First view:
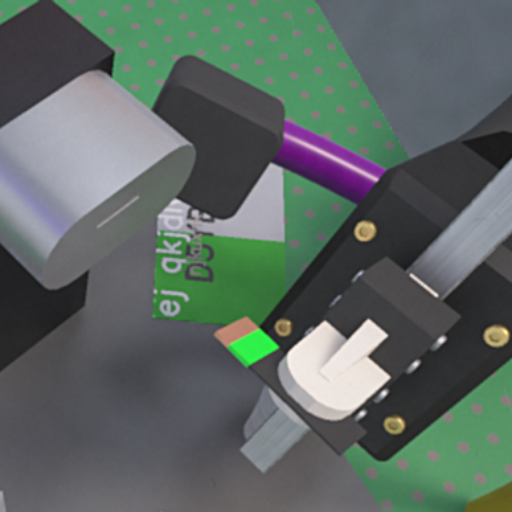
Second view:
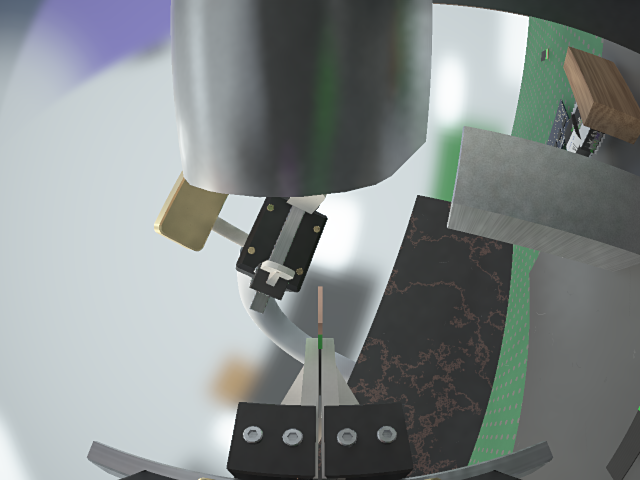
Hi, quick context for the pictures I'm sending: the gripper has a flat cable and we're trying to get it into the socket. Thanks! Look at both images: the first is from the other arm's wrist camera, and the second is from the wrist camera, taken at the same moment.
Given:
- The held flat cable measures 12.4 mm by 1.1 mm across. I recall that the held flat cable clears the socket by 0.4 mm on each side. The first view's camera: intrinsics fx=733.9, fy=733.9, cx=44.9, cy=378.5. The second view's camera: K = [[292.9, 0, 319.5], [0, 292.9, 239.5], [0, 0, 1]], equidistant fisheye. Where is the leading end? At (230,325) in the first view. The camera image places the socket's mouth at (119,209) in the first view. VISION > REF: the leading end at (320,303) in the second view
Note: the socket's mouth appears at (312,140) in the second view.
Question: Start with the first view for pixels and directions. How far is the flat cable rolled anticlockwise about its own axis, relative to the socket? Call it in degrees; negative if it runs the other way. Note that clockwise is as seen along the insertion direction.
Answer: -27
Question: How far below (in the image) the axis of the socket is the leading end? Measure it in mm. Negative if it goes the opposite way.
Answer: +2.5
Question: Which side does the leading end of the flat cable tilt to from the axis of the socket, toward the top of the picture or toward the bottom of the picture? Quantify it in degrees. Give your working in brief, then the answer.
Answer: Leading end at (230,325)
30 mm back along its center line: (333,424)
If it were straight, that would be at (336,422)
The difference has a component of 4.0 px toward the bottom of the picture
At about 4.96 px/mm, that's 4.0 / 4.96 = 0.8 mm
Its tail end leans asin(0.8 / 30) = 2° that way, so its leading end points toward the top of the picture
So: Up, 2°
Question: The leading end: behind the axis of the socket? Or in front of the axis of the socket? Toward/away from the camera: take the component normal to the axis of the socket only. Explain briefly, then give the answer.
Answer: The first view: leading end at (230,325), socket at (119,209)
The second view: leading end at (320,303), socket at (312,140)
Let g be the gap along the axis, d the offset away from the first view's camera, and s the offset downward in the first view
s ≈ 2.5 mm
In the first view it looks 35.1 mm out along the axis: 0.93 g + 0.38 d = 35.1
In the second view it looks 1.5 mm across the axis (right is positive): 0.51 d + 0.86 s = 1.5
Solving: g = 38.3 mm, d = -1.3 mm
So: In front
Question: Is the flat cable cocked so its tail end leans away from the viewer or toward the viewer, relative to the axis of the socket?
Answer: Toward
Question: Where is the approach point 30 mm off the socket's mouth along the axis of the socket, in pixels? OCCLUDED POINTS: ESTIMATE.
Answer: (211,292)
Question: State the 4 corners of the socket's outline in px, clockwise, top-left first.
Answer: (98,222), (139,192), (138,197), (98,227)
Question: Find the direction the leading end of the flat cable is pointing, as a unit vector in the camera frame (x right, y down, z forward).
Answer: [-0.62, -0.71, 0.33]
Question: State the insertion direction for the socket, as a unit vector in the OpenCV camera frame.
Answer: [-0.66, -0.69, 0.30]
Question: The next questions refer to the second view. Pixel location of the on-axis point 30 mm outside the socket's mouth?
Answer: (313,282)
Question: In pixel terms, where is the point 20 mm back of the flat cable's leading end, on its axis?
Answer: (320,352)
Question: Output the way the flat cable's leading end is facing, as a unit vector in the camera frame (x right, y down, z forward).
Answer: [0.00, -0.84, -0.54]
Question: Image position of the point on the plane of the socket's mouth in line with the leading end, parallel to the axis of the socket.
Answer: (320,137)
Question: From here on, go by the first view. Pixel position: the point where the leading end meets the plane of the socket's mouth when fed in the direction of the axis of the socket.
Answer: (110,216)
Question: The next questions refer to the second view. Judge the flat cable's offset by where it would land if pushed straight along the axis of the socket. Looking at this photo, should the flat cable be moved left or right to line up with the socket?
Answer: It should be moved left.
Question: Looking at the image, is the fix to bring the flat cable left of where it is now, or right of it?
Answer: The fix is to bring it left.
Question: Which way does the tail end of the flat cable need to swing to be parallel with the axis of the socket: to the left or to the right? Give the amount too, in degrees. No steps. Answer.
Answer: 0°
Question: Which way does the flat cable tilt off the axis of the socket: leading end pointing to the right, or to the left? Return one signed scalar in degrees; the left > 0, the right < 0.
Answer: 0
